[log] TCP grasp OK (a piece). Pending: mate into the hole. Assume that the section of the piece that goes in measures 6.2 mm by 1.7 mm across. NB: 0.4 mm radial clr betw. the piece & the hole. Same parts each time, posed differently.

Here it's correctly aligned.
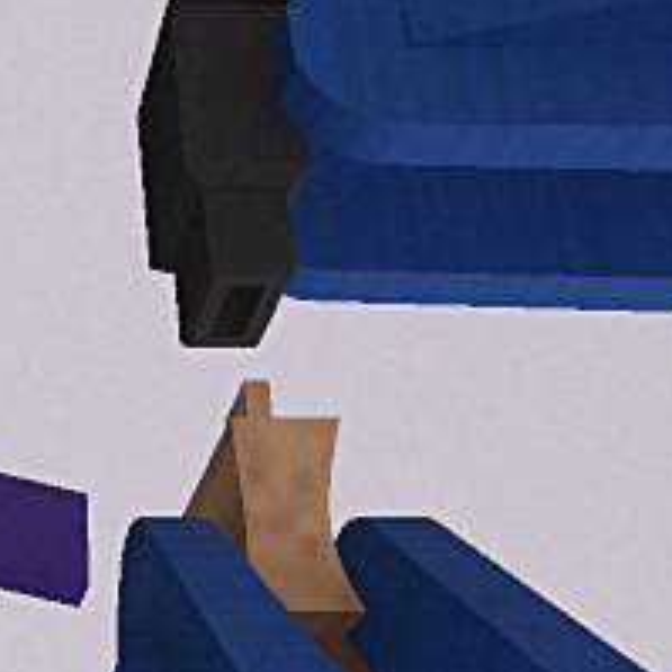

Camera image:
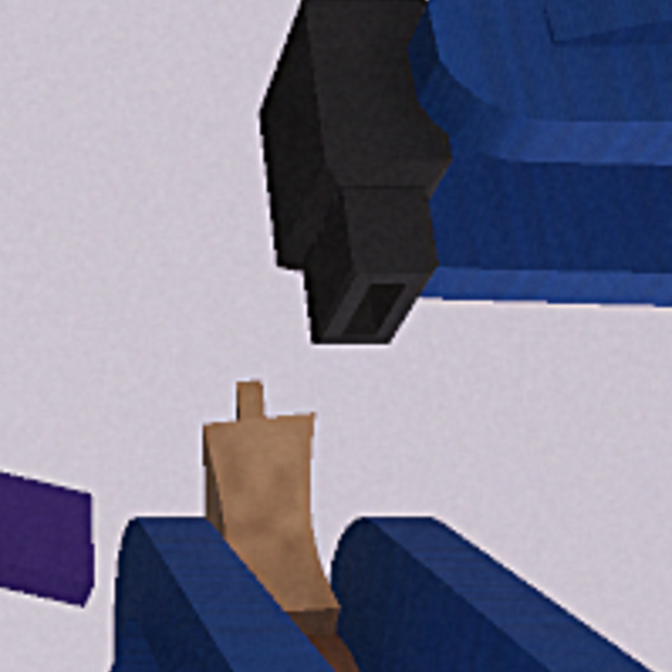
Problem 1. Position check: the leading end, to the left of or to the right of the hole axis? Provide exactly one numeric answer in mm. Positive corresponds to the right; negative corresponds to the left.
-9.3
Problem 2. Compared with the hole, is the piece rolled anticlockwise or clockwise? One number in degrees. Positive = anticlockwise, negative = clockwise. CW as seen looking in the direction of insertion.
13
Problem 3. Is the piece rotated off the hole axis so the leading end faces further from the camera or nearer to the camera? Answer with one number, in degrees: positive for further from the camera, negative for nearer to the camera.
0
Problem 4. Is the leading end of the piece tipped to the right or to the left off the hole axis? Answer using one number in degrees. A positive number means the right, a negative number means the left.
0
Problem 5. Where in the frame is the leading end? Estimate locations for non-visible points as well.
(248, 400)

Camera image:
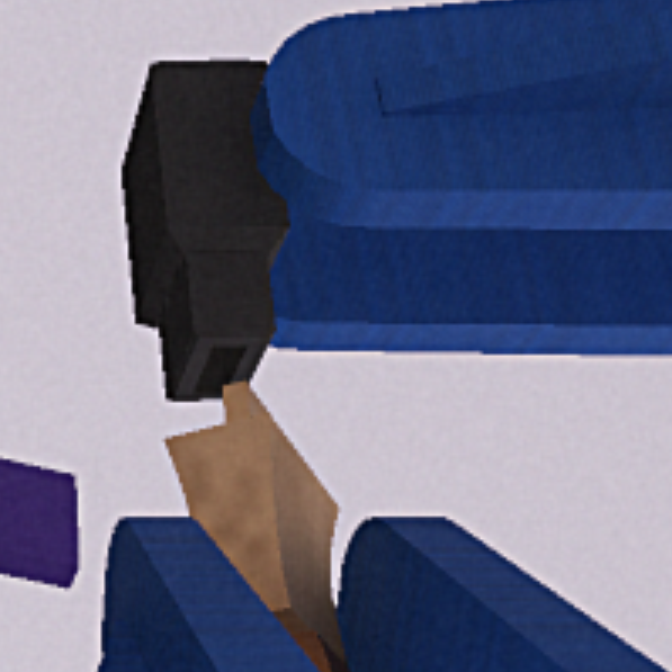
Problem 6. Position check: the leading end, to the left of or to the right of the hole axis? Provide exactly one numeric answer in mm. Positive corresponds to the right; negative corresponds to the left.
1.7
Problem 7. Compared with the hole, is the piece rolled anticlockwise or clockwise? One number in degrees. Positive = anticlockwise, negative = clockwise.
31
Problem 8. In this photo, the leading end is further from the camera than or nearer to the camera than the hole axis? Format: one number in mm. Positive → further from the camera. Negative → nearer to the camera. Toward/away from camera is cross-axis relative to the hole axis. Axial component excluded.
-5.0
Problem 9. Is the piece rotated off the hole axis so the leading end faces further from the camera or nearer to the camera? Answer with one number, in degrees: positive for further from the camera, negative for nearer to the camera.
1
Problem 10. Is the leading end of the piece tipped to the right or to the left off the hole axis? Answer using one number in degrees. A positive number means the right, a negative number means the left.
1
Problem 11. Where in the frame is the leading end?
(247, 400)

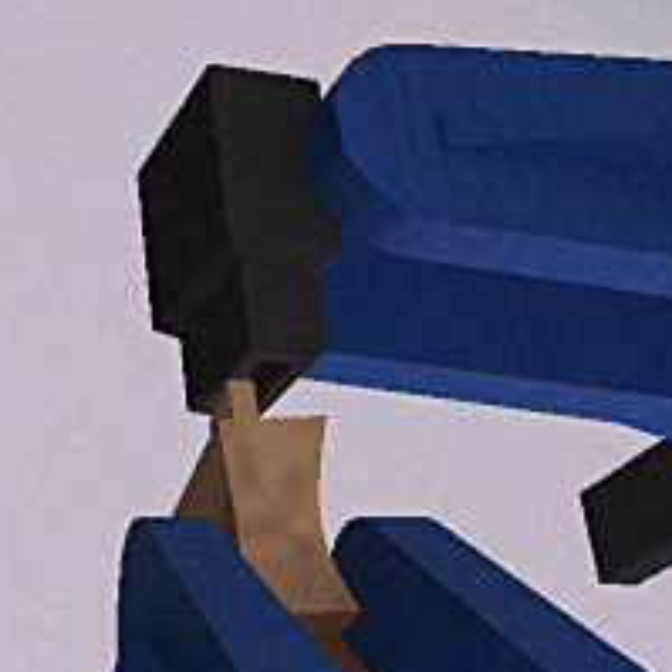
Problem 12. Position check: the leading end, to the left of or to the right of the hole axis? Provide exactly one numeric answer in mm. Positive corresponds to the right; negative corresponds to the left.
-1.9
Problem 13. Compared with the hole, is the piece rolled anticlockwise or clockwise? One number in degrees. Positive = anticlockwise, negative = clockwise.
13
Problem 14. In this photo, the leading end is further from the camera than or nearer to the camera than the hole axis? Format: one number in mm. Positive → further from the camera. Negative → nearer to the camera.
-3.6
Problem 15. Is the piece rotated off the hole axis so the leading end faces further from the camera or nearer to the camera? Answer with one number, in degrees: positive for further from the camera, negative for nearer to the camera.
-1
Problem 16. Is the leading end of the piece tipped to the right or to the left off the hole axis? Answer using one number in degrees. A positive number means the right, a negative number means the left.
-2
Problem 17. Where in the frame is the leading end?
(230, 400)

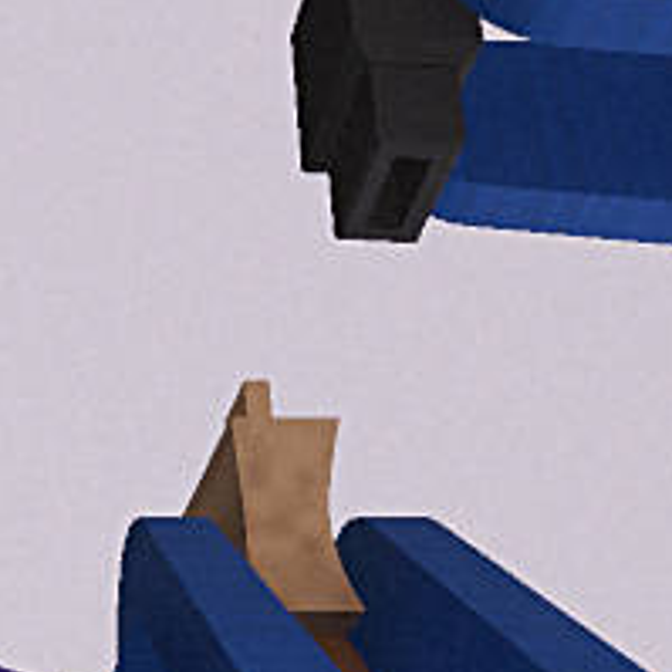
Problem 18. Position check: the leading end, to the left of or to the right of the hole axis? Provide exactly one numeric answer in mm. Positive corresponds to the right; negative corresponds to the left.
-11.4
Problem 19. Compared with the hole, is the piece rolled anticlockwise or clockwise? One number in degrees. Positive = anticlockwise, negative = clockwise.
0
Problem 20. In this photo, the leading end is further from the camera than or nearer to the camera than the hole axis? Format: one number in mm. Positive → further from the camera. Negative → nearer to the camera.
5.2
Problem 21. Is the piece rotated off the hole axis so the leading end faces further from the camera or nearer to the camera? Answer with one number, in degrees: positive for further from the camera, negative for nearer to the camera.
-8
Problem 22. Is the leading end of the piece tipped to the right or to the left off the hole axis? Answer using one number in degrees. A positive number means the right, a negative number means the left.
-2
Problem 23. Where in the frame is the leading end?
(245, 400)

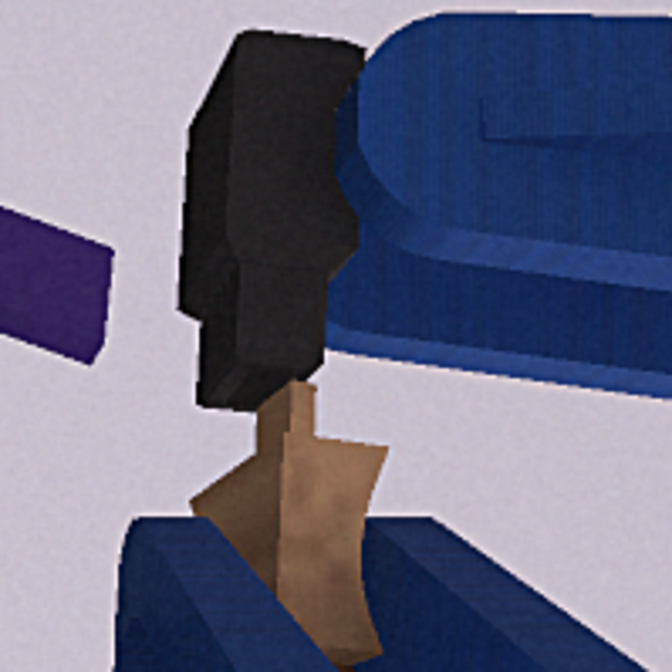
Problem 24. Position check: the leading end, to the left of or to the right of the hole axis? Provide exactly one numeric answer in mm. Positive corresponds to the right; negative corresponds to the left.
2.0
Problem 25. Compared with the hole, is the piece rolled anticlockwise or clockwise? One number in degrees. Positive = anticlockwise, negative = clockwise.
-6
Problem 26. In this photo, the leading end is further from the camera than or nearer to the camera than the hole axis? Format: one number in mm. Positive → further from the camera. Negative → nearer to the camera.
0.7
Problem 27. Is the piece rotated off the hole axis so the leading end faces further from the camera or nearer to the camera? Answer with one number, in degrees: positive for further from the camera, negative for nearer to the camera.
0
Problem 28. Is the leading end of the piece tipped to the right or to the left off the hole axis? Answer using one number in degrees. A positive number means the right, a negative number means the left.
0
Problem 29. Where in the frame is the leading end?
(285, 395)

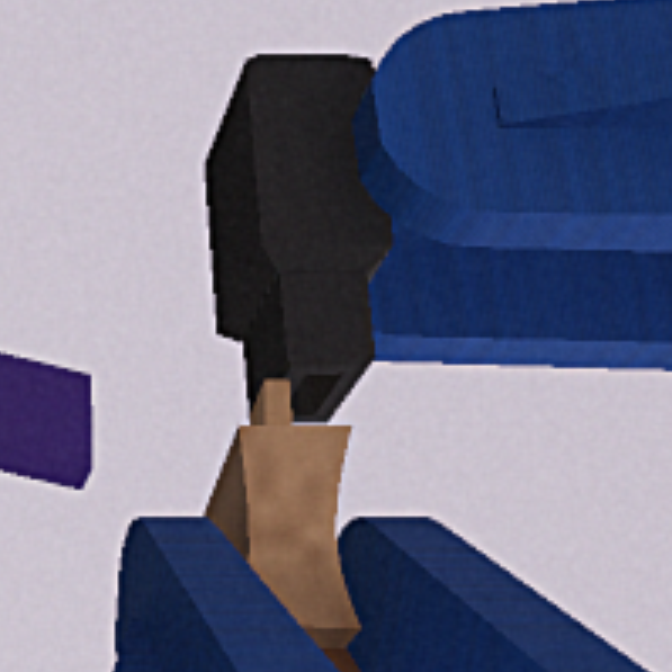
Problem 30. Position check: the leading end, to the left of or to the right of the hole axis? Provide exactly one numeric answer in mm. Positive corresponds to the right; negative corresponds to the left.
-2.8
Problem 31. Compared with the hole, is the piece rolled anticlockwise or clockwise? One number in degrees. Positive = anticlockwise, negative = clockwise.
5
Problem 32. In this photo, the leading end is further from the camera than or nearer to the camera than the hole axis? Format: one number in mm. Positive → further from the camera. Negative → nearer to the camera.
-1.0
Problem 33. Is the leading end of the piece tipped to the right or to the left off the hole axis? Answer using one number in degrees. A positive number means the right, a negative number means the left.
3
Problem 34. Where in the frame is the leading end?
(269, 397)

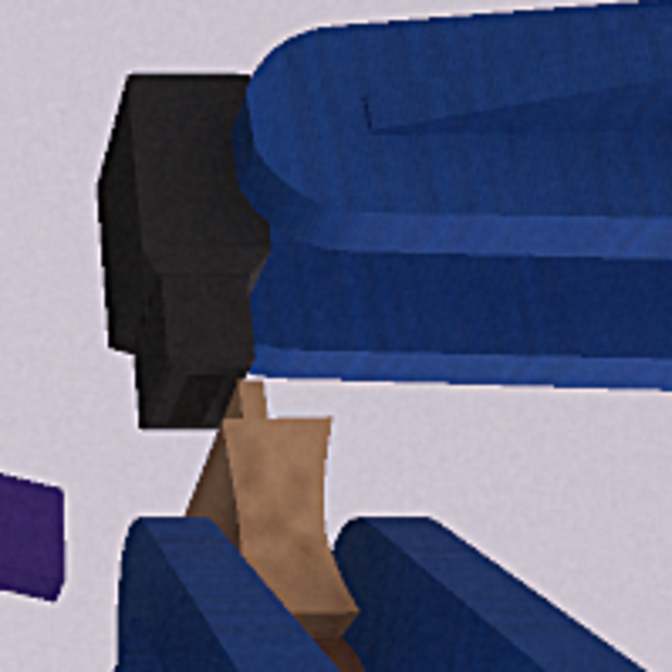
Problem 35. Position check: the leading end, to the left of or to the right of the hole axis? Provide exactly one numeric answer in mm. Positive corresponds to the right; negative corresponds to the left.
3.2
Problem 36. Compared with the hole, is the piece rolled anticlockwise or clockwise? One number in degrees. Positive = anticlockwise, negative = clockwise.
3
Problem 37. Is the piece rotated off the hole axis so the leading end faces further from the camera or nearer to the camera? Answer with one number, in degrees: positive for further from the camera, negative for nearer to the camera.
0
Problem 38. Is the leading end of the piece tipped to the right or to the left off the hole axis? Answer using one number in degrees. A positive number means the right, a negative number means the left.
0
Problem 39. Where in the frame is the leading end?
(242, 400)
